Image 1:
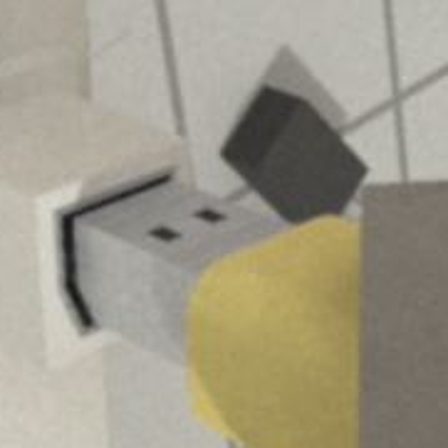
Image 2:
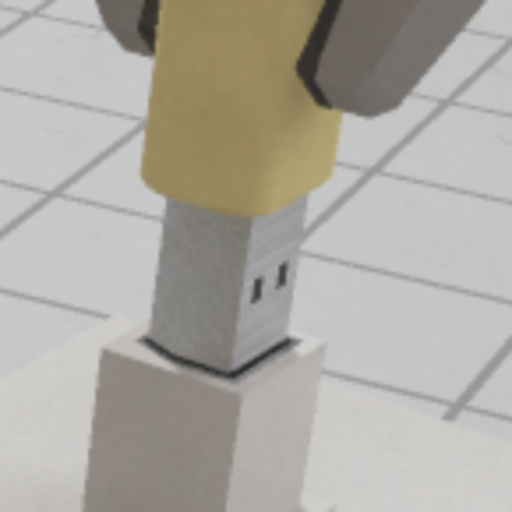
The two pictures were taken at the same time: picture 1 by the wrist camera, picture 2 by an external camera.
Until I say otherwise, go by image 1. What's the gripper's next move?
It's lined up and straight, so slide it straight in.
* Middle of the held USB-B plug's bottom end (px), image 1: (125, 252)
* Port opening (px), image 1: (119, 254)
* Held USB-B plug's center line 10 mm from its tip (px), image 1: (241, 305)
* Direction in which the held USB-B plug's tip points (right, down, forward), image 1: [-0.63, -0.28, 0.72]
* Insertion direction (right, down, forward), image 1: [-0.64, -0.28, 0.72]
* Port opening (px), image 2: (214, 344)
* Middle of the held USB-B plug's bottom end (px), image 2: (212, 343)
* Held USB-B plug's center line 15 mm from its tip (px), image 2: (242, 138)
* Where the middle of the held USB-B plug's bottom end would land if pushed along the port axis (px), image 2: (212, 345)
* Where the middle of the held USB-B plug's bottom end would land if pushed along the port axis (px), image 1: (123, 251)
